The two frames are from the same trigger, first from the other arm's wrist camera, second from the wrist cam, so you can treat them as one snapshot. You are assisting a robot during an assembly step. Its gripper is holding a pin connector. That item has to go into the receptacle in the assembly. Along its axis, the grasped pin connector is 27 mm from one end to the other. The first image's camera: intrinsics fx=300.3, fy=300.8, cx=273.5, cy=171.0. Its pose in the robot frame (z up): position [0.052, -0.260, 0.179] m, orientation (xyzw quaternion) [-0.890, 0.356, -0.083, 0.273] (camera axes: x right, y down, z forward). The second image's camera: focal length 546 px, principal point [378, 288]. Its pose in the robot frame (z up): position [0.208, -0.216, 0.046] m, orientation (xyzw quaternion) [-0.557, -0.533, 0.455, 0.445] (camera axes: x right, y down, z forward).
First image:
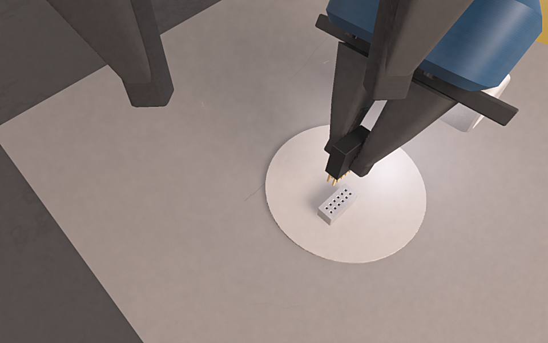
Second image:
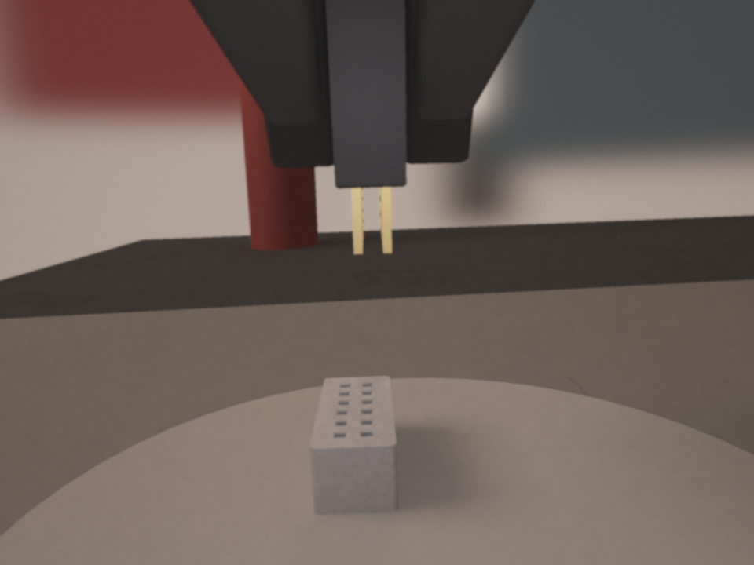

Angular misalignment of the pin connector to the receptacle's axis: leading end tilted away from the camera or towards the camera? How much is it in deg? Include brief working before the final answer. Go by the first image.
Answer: If it were straight, the pin connector would be seen about 34° from end-on
It's seen about 41° from end-on
Its back end leans 41 - 34 = 7° away from the camera, so its leading end points towards the camera
Final answer: towards, 7 deg
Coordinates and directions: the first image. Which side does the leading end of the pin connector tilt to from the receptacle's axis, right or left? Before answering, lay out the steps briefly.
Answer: Leading end at [340, 174]
20 mm back along its center line: [350, 149]
If it were straight, that would be at [346, 152]
The difference has a component of 2.5 px right
At about 2.09 px/mm, that's 2.5 / 2.09 = 1.2 mm
Its back end leans asin(1.2 / 20) = 3° that way, so its leading end points left
Final answer: left
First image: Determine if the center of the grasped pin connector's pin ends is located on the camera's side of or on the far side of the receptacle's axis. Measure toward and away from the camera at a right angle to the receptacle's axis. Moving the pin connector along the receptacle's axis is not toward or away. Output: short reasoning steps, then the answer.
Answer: The first image: leading end at [340, 174], receptacle at [338, 200]
The second image: leading end at [372, 235], receptacle at [355, 406]
Let g be the gap along the axis, d the offset away from the first image's camera, and s the offset to the right in the first image
s ≈ -2.6 mm
In the first image it looks 14.0 mm out along the axis: 0.48 g + 0.88 d + 0.01 s = 14.0
In the second image it looks 22.5 mm out along the axis: 0.92 g - 0.35 d - 0.17 s = 22.5
Solving: g = 24.9 mm, d = 2.4 mm
Final answer: far side
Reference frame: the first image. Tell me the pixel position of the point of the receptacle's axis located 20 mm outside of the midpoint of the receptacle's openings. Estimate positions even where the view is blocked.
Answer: [343, 184]
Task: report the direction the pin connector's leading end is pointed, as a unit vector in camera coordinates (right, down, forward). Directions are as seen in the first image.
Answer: [-0.05, 0.62, 0.78]
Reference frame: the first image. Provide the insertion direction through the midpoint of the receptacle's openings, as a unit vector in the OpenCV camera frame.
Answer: [0.05, 0.55, 0.84]
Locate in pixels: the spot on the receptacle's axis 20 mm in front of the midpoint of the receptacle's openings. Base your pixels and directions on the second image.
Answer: [349, 271]
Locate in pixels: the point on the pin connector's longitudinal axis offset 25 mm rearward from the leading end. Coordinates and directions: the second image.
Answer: [366, 33]
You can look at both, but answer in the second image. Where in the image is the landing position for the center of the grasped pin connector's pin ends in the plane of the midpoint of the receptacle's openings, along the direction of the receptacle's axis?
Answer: [378, 408]
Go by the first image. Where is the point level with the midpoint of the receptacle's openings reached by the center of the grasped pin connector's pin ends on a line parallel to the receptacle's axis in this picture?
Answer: [335, 196]
